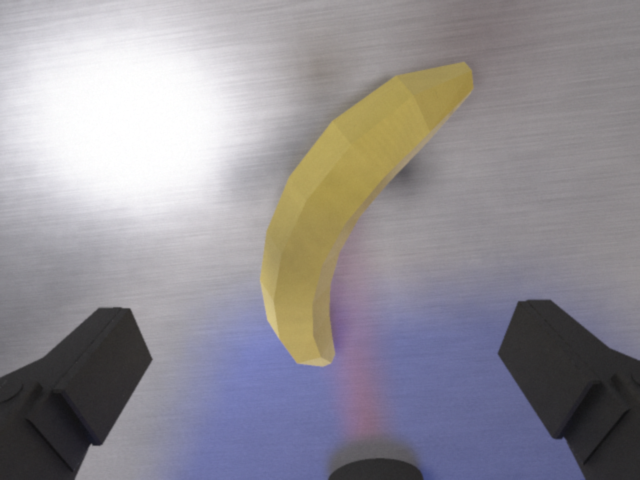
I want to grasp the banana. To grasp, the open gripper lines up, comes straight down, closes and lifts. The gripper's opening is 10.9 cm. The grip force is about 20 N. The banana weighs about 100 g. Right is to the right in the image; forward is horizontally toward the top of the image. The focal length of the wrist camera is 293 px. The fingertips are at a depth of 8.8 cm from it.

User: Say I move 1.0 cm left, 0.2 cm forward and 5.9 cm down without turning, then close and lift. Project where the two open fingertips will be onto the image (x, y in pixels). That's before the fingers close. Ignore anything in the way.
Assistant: (187, 236) and (417, 231)

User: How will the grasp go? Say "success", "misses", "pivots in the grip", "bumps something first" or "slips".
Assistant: success

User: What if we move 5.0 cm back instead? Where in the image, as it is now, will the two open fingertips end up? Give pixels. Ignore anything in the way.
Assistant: (181, 428) and (466, 423)

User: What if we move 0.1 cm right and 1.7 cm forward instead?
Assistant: (129, 289) and (530, 281)
